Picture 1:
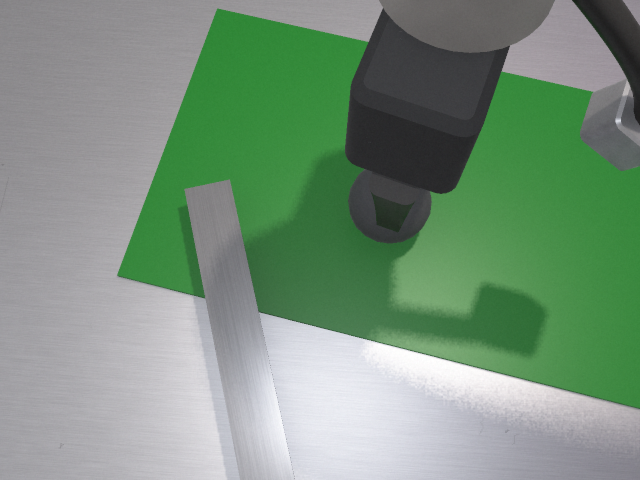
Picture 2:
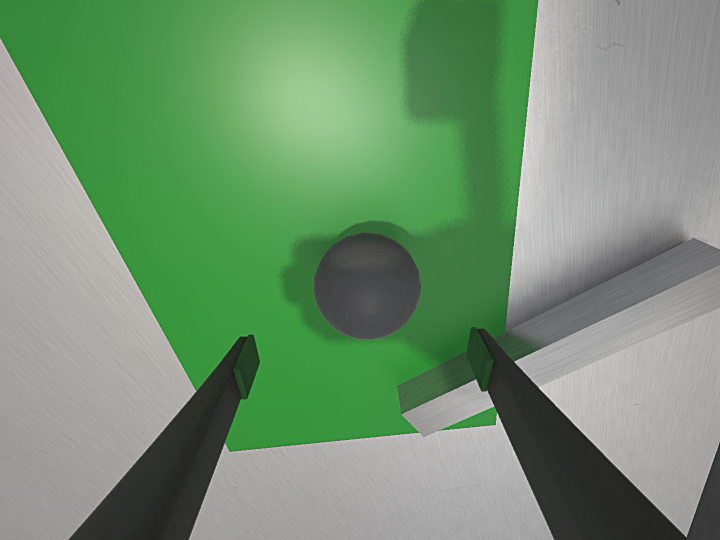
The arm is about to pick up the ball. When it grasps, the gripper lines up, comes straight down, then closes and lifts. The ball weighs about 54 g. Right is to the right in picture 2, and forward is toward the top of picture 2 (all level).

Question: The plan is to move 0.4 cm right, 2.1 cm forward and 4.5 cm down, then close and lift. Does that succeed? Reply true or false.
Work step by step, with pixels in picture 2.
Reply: Open fingertips: (284, 247) and (454, 241)
Their height above the table: 3.5 cm
Way in: clear.
The fingers overlap it by 1.1 cm from their tips.
They only catch its edge, so the first finger pushes it aside.
Answer: false

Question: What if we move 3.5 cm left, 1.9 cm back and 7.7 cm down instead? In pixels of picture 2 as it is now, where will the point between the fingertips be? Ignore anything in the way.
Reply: (302, 282)

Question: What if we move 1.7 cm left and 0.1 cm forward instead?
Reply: (318, 343)
